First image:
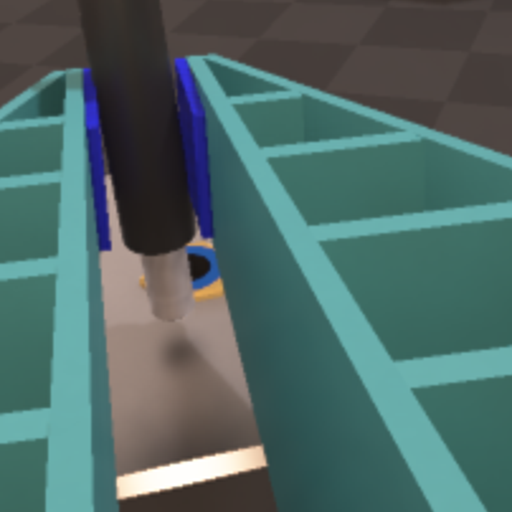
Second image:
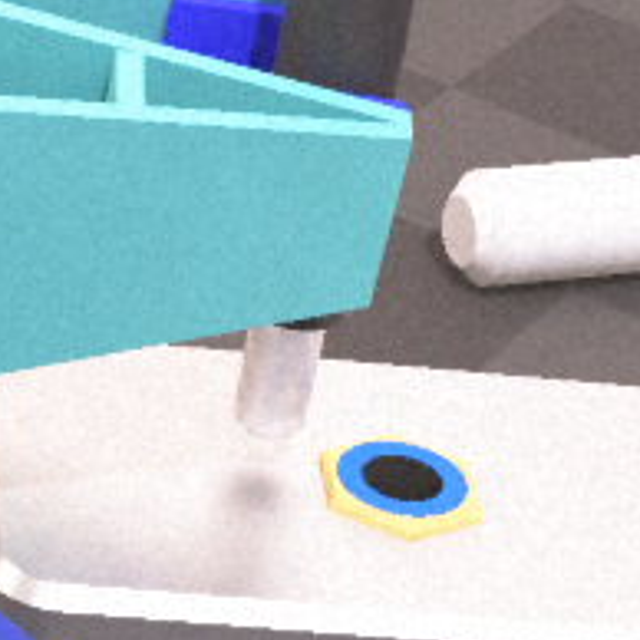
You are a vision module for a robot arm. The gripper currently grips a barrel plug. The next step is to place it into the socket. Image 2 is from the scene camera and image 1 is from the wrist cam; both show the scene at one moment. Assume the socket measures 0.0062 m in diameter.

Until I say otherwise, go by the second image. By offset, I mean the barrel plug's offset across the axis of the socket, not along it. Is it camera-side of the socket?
No.
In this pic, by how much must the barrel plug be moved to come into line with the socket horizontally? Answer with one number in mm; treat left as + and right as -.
-11 mm
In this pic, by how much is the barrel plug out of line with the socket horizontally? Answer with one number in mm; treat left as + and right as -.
+11 mm
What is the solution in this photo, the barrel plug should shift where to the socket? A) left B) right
B
